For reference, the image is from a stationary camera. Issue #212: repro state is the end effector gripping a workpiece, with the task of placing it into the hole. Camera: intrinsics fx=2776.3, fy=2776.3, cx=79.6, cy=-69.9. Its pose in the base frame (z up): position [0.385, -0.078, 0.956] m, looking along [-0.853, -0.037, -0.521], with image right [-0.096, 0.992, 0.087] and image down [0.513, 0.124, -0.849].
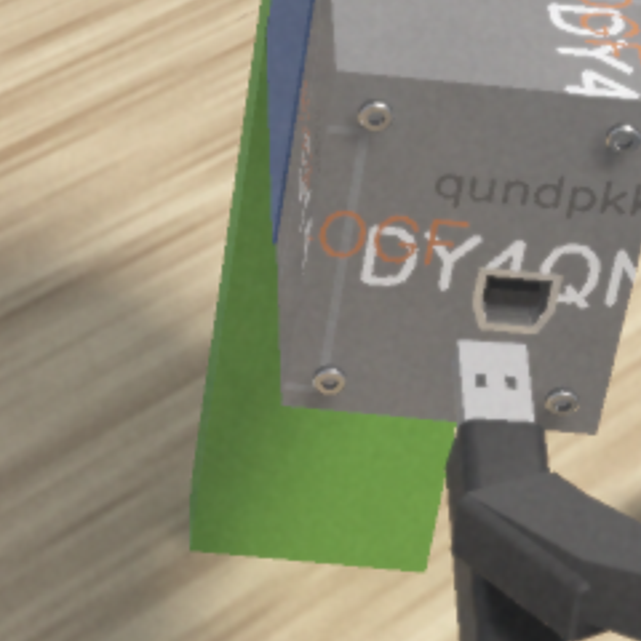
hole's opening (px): [514, 301]
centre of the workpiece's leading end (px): [486, 358]
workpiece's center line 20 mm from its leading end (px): [500, 506]
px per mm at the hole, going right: 8.1
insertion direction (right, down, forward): [0.04, -0.52, 0.85]
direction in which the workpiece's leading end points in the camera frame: [0.02, -0.73, 0.68]
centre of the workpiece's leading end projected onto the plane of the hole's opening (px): [472, 253]
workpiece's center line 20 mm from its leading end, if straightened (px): [501, 474]

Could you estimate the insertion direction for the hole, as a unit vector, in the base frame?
[-1.00, -0.05, 0.00]

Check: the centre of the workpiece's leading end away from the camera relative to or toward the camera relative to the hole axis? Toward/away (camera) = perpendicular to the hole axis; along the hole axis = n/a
toward

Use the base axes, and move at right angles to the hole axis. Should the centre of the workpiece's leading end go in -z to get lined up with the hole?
yes

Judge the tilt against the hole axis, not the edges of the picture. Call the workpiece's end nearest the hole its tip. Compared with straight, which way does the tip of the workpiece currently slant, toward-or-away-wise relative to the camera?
Toward the camera

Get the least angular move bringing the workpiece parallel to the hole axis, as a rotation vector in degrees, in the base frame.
[1, -16, -2]

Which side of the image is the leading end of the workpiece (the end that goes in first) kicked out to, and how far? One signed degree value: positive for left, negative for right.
-2°

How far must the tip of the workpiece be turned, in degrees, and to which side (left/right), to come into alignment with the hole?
2 degrees, left
